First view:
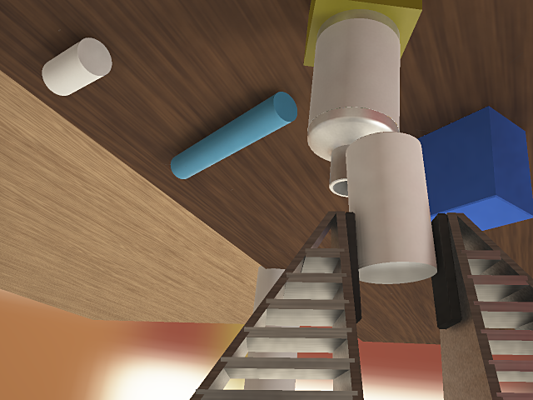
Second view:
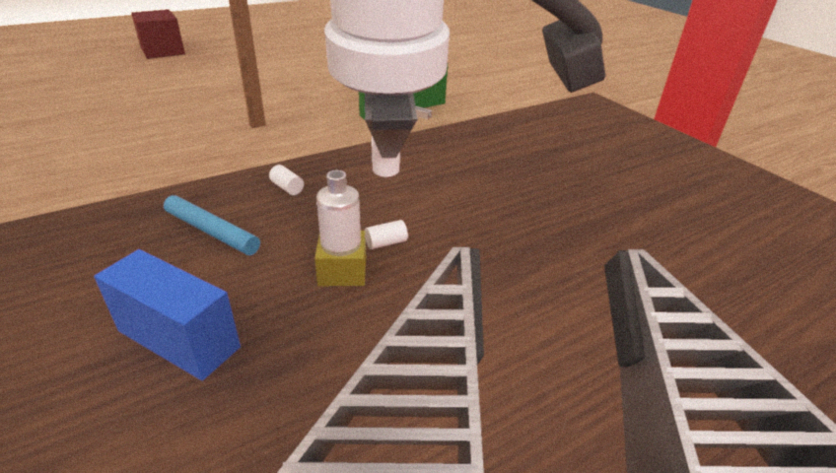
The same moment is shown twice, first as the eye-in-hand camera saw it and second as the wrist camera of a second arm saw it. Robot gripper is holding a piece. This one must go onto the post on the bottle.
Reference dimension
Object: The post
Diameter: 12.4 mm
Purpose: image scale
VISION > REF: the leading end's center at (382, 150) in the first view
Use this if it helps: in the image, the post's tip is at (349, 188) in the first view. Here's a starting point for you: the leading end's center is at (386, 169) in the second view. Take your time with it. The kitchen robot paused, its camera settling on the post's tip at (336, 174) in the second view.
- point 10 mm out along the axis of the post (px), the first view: (348, 219)
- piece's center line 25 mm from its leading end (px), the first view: (392, 251)
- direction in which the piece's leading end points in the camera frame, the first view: [0.01, -0.92, 0.40]
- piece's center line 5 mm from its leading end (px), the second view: (386, 162)
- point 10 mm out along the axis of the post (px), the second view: (335, 161)
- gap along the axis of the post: 5.2 mm
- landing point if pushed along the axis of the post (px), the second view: (386, 176)
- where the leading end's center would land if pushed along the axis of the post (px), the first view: (383, 131)

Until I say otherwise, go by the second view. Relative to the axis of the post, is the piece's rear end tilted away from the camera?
no

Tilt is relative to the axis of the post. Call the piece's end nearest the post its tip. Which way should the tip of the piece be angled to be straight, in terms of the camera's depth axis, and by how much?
Toward the camera, 6°

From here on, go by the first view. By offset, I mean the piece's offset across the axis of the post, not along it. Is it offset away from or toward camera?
Toward

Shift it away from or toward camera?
Away

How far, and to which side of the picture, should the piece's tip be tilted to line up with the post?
6° to the right

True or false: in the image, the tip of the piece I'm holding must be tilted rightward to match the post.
True
